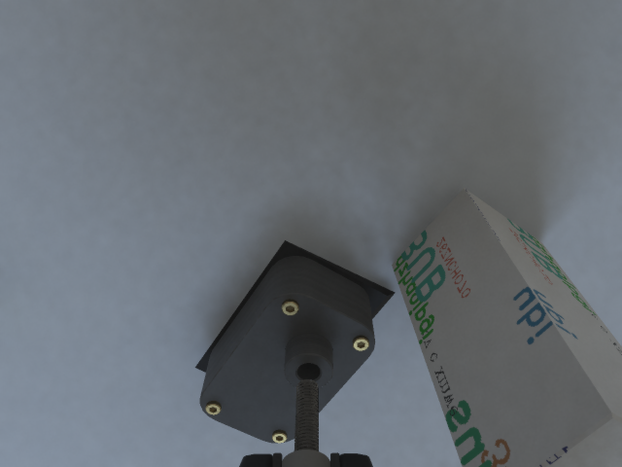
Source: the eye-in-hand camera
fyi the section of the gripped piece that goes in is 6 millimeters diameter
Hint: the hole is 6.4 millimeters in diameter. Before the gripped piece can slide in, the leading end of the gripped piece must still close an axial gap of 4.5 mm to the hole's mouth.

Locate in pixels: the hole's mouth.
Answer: (308, 372)
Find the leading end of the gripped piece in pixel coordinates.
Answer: (307, 386)
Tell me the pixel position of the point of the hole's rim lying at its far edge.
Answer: (308, 381)
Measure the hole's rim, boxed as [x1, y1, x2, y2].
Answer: [297, 364, 320, 381]
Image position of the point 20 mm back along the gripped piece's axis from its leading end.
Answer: (306, 452)
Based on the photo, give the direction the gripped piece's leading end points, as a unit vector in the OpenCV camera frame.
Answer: [0.00, -0.56, 0.83]
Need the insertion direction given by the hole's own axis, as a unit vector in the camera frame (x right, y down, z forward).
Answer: [-0.01, -0.49, 0.87]
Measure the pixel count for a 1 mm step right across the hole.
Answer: 3.7
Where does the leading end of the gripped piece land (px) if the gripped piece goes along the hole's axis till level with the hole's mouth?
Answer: (307, 374)
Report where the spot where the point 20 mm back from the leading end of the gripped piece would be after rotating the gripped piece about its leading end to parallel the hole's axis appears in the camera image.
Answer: (306, 448)
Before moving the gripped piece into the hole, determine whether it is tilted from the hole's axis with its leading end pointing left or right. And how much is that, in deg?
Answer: 0°
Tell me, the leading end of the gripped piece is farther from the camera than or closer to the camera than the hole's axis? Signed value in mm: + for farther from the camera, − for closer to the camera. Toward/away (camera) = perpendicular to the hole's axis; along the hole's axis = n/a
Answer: 0.6
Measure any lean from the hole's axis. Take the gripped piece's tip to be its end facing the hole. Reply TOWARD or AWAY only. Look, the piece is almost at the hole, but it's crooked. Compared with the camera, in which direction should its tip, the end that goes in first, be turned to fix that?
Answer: AWAY
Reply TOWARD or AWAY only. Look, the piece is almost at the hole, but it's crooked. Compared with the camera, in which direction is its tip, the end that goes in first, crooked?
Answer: TOWARD
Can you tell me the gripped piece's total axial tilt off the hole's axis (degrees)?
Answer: 5°
